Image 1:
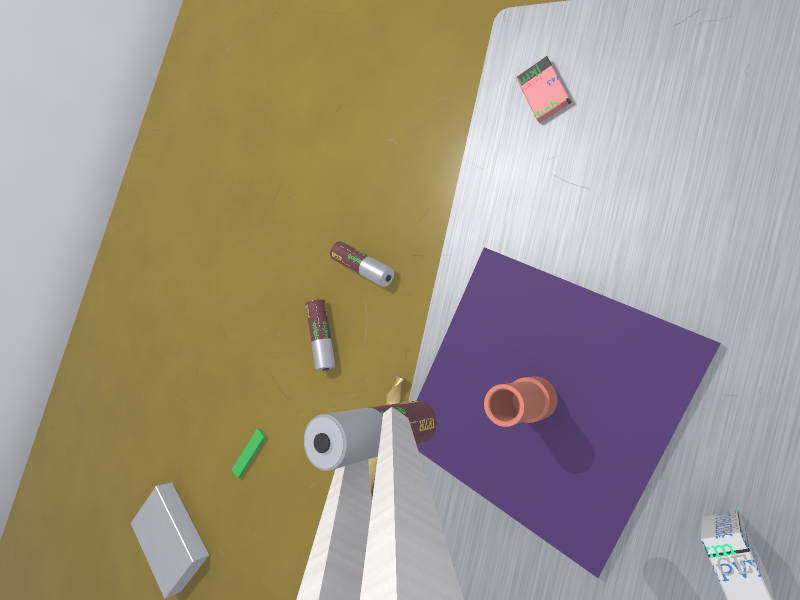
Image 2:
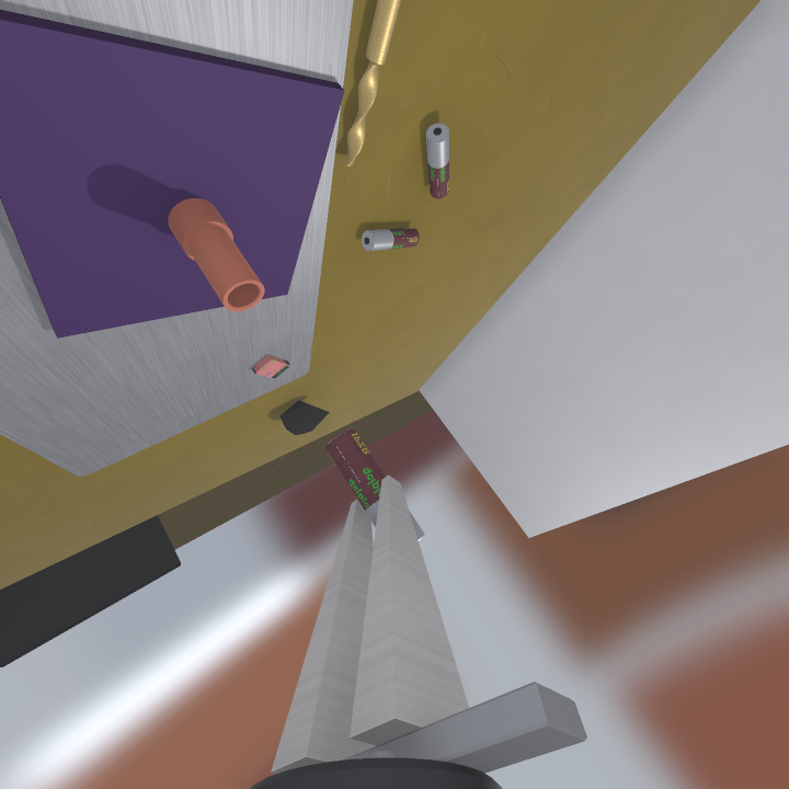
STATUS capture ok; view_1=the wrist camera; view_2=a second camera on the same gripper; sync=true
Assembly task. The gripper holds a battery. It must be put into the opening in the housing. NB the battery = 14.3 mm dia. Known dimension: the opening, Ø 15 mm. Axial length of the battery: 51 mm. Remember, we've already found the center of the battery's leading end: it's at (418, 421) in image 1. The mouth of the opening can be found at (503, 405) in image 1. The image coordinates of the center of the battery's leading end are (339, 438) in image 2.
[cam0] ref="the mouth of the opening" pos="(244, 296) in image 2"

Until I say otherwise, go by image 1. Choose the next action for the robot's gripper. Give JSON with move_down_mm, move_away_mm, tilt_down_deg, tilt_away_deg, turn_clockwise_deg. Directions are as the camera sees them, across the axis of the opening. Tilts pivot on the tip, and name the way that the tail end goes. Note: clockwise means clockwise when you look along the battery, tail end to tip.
{"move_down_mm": 1.0, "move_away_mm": -0.6, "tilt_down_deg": 0, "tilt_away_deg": 0, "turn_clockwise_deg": 0}
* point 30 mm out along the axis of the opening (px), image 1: (478, 411)
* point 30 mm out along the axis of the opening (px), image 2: (276, 346)
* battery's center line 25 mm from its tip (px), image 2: (373, 490)
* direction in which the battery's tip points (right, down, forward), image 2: [-0.57, -0.79, 0.23]
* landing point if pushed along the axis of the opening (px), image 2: (246, 296)
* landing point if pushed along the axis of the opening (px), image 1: (502, 403)
